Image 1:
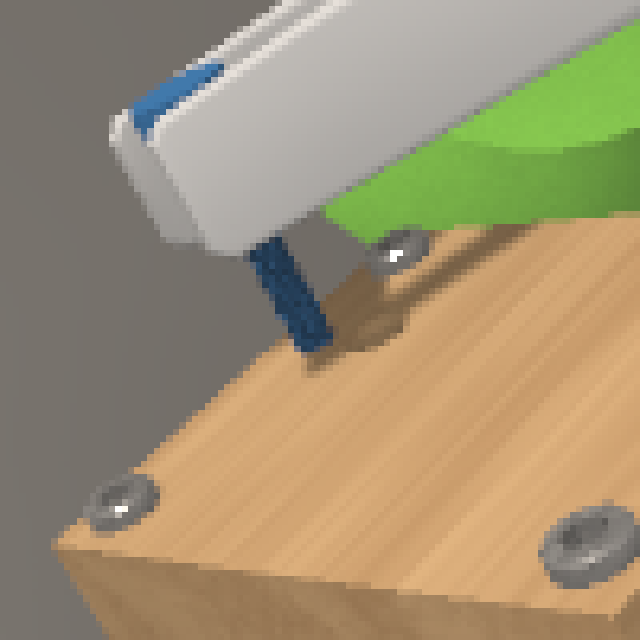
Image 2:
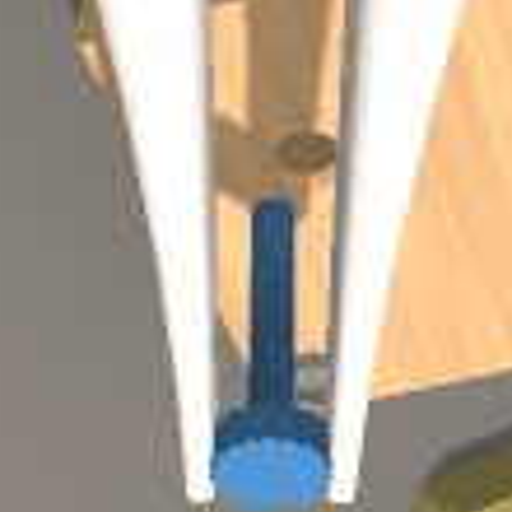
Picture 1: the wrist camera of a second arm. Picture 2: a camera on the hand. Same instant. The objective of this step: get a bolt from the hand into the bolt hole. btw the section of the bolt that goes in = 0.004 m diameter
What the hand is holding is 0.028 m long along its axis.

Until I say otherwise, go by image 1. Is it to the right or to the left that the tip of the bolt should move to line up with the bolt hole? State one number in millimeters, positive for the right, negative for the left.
6
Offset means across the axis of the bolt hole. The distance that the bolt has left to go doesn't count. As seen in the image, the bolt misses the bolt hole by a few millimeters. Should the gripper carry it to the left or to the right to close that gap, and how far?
To the right, 6 mm
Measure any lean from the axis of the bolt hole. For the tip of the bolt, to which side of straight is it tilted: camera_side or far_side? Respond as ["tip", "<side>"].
["tip", "camera_side"]
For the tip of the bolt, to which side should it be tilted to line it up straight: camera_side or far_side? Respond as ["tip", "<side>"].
["tip", "far_side"]
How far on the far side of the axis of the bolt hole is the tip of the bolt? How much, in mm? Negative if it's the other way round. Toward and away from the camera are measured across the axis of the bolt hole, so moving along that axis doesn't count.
1
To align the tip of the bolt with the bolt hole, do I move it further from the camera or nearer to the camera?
nearer
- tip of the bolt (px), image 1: [317, 343]
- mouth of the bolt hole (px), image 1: [377, 331]
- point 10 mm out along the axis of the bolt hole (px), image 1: [330, 241]
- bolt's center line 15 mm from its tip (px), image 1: [242, 207]
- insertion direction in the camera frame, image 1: [0.47, 0.81, 0.34]
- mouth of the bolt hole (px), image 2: [309, 161]
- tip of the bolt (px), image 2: [273, 212]
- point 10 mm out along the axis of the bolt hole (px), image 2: [314, 249]
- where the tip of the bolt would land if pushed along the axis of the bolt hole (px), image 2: [273, 201]
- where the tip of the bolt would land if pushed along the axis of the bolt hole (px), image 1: [323, 354]
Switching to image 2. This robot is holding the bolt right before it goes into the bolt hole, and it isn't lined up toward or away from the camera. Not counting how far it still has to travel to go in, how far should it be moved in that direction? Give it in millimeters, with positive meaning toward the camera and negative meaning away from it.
+5 mm
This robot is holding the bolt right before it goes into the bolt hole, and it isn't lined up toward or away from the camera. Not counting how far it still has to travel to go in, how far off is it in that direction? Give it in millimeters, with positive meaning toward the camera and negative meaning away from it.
-5 mm
